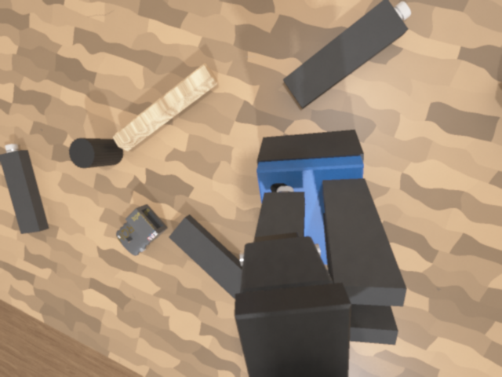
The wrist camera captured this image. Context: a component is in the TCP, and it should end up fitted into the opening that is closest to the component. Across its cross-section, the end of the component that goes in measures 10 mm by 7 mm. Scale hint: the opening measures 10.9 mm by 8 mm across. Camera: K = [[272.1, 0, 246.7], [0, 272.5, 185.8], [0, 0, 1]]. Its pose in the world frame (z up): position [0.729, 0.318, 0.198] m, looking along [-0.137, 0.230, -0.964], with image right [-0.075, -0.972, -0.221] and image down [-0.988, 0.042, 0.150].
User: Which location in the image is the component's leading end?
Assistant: (285, 190)
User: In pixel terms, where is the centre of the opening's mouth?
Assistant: (279, 188)
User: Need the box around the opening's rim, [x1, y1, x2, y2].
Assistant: [270, 182, 288, 194]
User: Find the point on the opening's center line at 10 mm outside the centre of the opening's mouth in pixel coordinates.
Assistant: (277, 197)
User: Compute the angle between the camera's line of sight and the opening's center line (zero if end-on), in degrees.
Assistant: 32 degrees
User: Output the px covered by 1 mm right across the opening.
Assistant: 1.7
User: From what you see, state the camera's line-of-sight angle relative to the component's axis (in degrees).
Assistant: 39 degrees
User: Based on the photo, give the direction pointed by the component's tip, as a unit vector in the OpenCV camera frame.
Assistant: [0.19, -0.62, 0.77]
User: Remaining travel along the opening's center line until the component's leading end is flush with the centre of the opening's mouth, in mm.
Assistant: 2.9 mm
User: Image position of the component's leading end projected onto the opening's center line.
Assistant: (278, 191)
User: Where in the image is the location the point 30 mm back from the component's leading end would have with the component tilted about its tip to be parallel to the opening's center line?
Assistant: (282, 222)
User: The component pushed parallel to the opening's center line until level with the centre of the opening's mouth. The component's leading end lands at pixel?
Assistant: (285, 188)
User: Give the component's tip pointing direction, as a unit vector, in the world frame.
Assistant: [0.49, -0.03, -0.87]
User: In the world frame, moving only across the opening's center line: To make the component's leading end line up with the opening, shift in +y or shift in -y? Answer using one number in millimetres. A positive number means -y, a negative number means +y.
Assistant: -4.0
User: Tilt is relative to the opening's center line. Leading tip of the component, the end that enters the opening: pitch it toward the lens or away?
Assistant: Away
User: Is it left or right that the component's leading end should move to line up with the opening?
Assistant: Left
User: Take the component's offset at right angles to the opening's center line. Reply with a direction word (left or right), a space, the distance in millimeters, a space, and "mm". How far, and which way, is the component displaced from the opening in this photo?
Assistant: right 3.9 mm
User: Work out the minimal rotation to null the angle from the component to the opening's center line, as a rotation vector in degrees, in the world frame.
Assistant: [2, 7, 1]
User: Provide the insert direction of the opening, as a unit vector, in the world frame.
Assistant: [0.38, 0.00, -0.93]
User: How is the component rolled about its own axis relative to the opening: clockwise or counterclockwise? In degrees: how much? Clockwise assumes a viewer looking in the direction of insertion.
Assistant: 0 degrees
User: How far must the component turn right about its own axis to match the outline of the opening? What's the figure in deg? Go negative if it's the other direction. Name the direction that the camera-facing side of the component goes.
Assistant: 0
